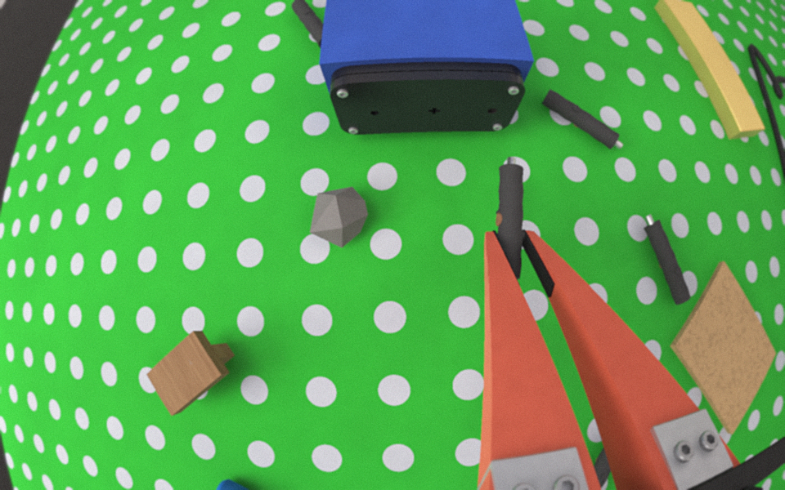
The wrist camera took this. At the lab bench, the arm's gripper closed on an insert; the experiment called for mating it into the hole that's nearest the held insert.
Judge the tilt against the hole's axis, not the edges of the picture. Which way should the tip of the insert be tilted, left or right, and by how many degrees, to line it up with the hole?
Left, 7 degrees
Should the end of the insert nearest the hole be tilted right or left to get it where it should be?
left
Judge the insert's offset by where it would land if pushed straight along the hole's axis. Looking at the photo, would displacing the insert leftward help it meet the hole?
Yes
